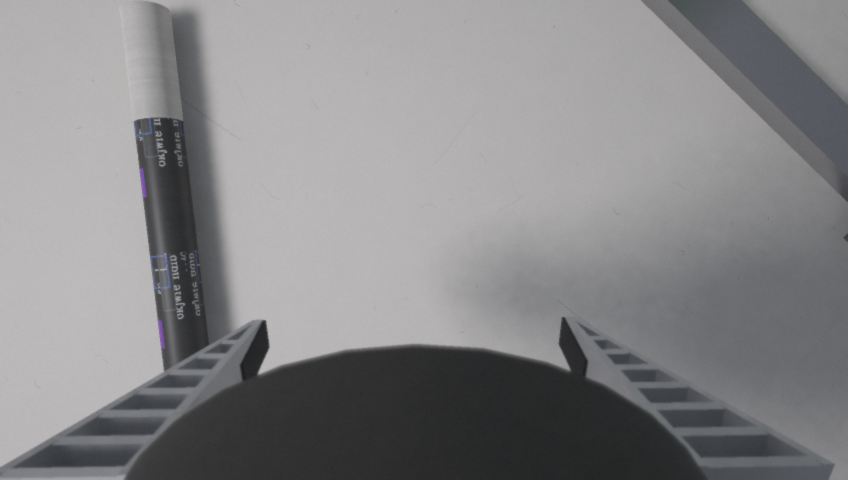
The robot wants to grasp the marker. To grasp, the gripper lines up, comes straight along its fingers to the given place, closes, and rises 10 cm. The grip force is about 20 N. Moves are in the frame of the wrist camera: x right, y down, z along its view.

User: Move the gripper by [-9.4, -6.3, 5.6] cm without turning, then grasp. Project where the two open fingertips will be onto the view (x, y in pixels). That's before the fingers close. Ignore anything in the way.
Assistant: [54, 129] and [258, 129]

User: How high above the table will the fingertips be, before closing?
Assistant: 0.9 cm

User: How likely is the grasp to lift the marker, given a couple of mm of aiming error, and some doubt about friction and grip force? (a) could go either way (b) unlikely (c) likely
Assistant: c

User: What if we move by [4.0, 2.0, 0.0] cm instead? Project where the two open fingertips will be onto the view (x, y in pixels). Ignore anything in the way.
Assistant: [430, 413] and [719, 409]

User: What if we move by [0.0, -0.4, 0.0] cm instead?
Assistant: [268, 316] and [559, 313]

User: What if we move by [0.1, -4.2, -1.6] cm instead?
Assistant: [249, 152] and [585, 151]
